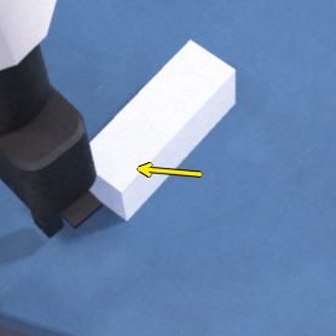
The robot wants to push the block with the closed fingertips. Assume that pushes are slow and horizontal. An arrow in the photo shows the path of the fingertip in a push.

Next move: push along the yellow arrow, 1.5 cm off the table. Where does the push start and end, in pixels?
From (200, 174) to (140, 168)

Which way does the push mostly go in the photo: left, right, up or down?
left

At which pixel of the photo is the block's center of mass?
(159, 129)

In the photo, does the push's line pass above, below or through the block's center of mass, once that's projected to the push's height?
Below it

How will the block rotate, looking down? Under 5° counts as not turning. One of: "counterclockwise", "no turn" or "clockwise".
clockwise
